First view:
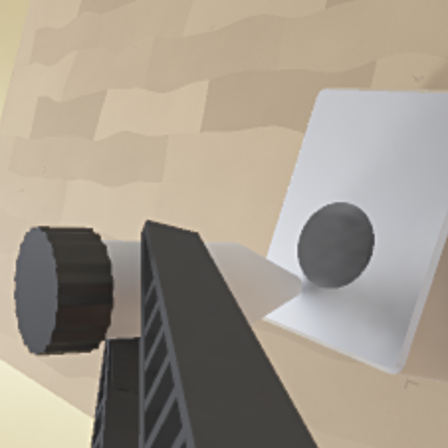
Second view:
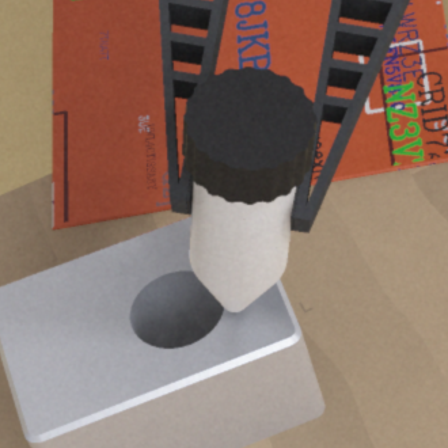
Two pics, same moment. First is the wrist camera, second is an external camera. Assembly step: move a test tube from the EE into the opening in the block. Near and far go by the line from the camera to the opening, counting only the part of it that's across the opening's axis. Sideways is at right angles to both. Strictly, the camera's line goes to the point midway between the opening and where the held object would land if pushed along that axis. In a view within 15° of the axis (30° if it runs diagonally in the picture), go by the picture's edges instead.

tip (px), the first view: [295, 285]
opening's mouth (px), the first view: [333, 245]
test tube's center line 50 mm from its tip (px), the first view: [136, 288]
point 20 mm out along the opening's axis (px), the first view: [286, 229]
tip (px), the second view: [234, 302]
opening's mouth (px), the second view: [177, 309]
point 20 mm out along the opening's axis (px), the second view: [158, 262]
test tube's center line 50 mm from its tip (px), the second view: [244, 186]
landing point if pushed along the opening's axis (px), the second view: [236, 307]
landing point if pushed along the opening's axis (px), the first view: [300, 287]

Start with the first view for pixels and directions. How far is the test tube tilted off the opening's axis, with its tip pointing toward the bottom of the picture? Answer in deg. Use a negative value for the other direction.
-12.6

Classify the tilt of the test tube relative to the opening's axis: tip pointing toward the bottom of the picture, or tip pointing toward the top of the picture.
up

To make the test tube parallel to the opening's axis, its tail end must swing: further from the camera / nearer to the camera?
nearer

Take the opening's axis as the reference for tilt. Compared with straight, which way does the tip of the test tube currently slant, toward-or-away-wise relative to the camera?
Toward the camera

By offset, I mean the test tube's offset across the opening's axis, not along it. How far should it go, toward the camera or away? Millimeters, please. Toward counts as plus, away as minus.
+6.4 mm

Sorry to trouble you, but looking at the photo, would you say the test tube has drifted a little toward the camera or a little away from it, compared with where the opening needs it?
away

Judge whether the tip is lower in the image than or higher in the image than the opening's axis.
lower

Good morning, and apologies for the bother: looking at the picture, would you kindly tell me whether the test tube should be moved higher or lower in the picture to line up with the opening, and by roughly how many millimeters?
Higher, by 13.7 mm

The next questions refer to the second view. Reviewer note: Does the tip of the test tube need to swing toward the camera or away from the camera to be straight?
The tip needs to swing 7.5° toward the camera.

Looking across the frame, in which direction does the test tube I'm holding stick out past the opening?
To the right.

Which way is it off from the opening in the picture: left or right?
Right
